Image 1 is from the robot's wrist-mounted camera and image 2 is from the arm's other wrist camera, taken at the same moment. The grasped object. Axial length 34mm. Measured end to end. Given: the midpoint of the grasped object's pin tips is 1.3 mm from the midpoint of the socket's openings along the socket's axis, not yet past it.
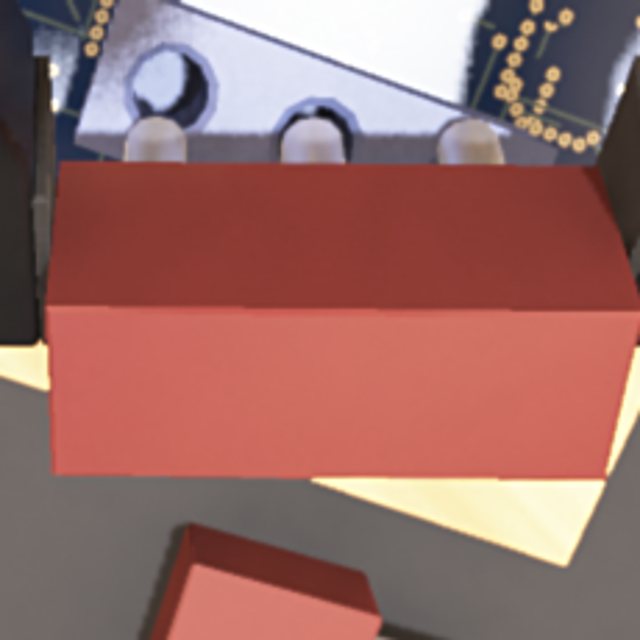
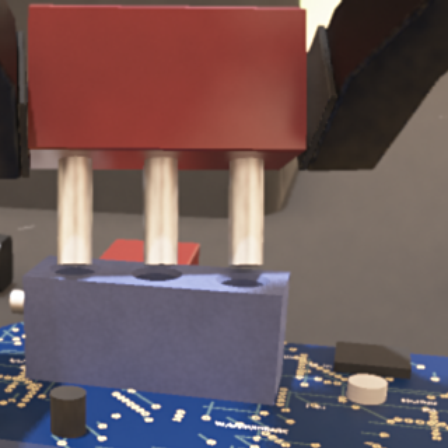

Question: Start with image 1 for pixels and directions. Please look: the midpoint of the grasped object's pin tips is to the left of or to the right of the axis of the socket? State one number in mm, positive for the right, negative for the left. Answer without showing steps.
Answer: -0.5

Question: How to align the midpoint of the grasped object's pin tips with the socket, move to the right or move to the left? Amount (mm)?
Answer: 0.5 mm right

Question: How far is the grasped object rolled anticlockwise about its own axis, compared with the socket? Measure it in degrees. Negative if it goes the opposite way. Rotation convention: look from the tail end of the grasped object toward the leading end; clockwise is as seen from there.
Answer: 19

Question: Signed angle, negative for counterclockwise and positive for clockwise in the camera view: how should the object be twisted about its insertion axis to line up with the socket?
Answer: 19°

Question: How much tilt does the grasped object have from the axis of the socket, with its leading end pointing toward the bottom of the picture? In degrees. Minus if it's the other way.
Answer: -21

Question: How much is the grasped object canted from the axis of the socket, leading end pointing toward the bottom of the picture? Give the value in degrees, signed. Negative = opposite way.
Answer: -21
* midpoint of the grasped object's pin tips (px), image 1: [311, 147]
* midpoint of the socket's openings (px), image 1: [316, 146]
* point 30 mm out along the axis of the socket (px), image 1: [361, 204]
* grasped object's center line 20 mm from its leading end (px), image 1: [324, 286]
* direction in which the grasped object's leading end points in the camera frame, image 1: [0.03, -0.72, 0.70]
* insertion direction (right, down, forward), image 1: [0.01, -0.42, 0.91]
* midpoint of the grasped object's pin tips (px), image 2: [160, 265]
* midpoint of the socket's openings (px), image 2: [156, 273]
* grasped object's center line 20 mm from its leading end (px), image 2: [161, 121]
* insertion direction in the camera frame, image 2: [0.01, 0.93, 0.38]
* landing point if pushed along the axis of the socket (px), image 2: [160, 274]
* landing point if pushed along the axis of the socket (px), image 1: [310, 145]
